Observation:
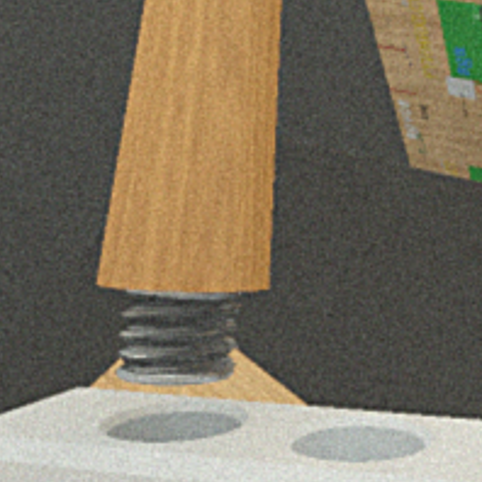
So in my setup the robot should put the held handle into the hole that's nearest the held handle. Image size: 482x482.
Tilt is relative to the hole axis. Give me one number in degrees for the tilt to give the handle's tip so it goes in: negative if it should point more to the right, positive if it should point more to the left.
-2°
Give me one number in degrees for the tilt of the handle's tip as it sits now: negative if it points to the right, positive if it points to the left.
+2°
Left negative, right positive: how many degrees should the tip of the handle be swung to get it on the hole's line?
2°
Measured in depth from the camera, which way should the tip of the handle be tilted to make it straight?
Away from the camera
